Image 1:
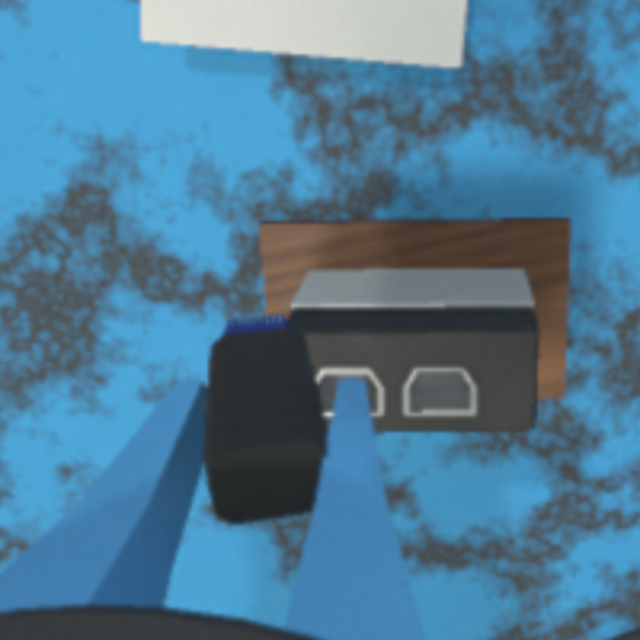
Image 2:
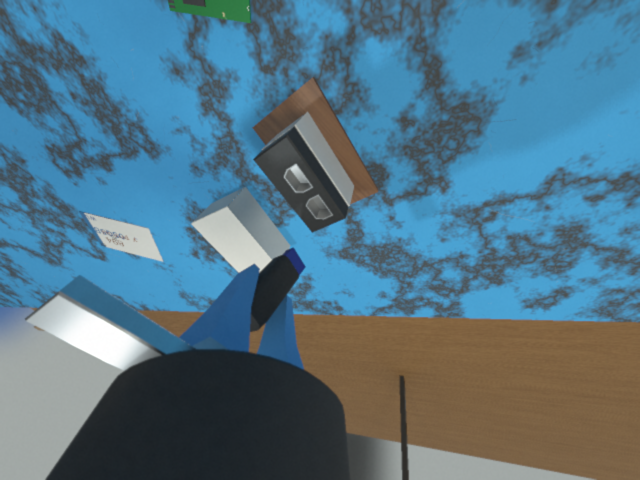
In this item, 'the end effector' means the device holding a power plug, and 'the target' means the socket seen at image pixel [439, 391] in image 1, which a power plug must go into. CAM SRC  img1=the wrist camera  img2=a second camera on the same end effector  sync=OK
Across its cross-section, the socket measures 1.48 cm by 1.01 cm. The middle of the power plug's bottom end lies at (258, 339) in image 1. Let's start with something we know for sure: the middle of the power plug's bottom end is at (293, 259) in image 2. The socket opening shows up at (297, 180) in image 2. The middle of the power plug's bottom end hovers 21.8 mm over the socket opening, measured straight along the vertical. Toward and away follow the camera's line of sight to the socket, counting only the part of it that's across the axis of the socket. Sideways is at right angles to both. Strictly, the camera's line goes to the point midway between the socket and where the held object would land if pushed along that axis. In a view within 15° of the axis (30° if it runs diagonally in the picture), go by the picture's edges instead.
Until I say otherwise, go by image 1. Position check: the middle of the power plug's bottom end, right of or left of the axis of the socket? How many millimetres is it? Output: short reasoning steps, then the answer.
Leading end at (258, 339), socket at (439, 391)
Gap along the axis ≈ 21.8 mm
Pushed straight in, it lands at (280, 301)
Its miss has a component of 176.4 px left
Scale that way ≈ 4.45 px/mm
Offset = 176.4 / 4.45 = 39.6 mm
Final answer: left, 39.6 mm
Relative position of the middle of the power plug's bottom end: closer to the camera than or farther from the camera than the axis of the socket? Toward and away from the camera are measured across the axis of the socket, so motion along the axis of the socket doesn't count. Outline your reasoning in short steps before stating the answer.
Image 1: leading end at (258, 339), socket at (439, 391)
Image 2: leading end at (293, 259), socket at (297, 180)
Let g be the gap along the axis, d the offset away from image 1's camera, and s the offset to the right in image 1
s ≈ -39.6 mm
In image 1 it looks -9.8 mm out along the axis: 0.45 g + 0.87 d + 0.22 s = -9.8
In image 2 it looks 41.1 mm out along the axis: 0.53 g - 0.66 d - 0.53 s = 41.1
Solving: g = 22.1 mm, d = -12.7 mm
Final answer: closer
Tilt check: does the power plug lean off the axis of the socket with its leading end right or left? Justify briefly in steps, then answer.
Leading end at (258, 339)
50 mm back along its center line: (271, 478)
If it were straight, that would be at (174, 486)
The difference has a component of 91.5 px right
At about 7.52 px/mm, that's 91.5 / 7.52 = 12.2 mm
Its back end leans asin(12.2 / 50) = 14° that way, so its leading end points left
Final answer: left
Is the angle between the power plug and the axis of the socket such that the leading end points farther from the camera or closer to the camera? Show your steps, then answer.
If it were straight, the power plug would be seen about 26° from end-on
It's seen about 22° from end-on
Its back end leans 26 - 22 = 4° closer to the camera, so its leading end points farther from the camera
Final answer: farther
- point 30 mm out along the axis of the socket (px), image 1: (439, 462)
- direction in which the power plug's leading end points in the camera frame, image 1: [-0.26, -0.28, 0.92]
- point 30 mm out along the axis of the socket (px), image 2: (279, 209)
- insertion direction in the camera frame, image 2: [0.21, -0.64, 0.74]
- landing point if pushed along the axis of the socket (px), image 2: (303, 236)
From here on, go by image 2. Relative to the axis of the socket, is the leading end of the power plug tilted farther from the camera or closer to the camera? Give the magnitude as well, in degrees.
farther, 8°
